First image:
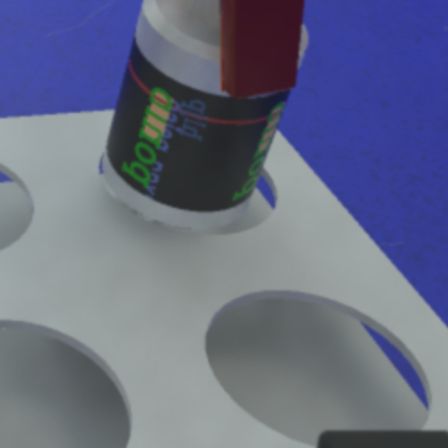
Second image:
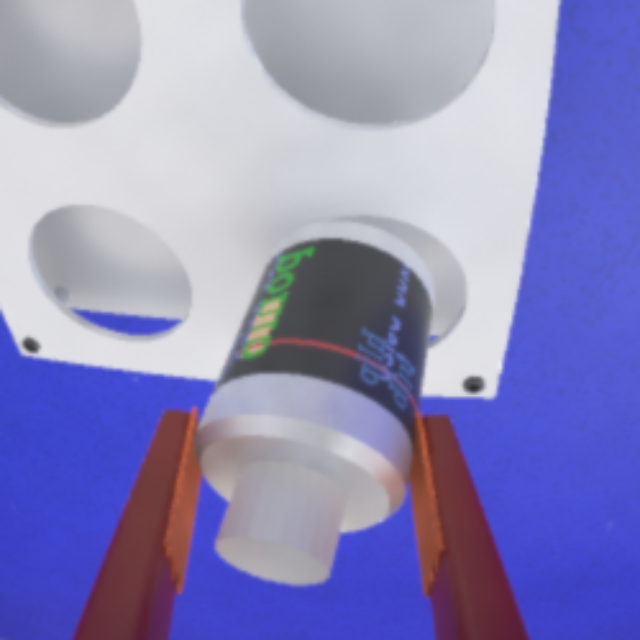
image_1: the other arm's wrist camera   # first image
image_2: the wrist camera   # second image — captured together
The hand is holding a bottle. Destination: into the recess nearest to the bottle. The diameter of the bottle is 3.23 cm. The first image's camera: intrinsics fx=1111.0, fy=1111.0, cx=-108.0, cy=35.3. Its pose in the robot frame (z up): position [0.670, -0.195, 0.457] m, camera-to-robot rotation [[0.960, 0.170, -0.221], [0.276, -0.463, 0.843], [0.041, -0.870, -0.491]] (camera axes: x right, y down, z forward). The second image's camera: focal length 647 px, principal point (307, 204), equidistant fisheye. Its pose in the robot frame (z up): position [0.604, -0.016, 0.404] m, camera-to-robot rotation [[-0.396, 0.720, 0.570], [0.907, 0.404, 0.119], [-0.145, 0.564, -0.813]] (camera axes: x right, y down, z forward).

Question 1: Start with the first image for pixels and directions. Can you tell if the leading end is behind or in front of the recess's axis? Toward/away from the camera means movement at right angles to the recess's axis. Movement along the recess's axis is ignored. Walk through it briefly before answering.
The first image: leading end at (173, 183), recess at (186, 178)
The second image: leading end at (351, 281), recess at (368, 296)
Let g be the gap along the axis, d the offset away from the first image's camera, and s the offset to the right in the first image
s ≈ -2.6 mm
In the first image it looks -1.8 mm out along the axis: 0.82 g + 0.57 d = -1.8
In the second image it looks -3.6 mm across the axis (right is positive): 0.9 d - 0.44 s = -3.6
Solving: g = 1.5 mm, d = -5.3 mm
So: in front
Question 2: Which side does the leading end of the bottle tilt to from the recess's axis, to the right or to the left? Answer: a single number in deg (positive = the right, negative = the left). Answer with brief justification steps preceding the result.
Leading end at (173, 183)
30 mm back along its center line: (207, 73)
If it were straight, that would be at (197, 66)
The difference has a component of 11.5 px to the right
At about 5.06 px/mm, that's 11.5 / 5.06 = 2.3 mm
Its tail end leans asin(2.3 / 30) = 4° that way, so its leading end points to the left
So: -4
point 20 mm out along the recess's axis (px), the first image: (202, 103)
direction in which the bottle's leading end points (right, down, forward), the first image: [-0.09, 0.82, 0.56]
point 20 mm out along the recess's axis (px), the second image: (360, 372)
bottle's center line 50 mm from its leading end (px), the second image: (284, 517)
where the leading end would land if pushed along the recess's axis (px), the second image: (351, 276)
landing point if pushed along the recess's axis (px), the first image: (172, 189)
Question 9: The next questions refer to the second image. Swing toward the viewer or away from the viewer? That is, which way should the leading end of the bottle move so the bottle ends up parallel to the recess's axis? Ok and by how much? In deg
away, 3°
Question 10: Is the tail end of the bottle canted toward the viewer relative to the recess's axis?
no
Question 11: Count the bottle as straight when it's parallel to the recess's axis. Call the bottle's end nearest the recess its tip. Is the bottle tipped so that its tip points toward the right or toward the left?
Its tip points toward the right.
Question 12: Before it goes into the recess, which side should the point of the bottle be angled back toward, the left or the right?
It should be angled back toward the left.
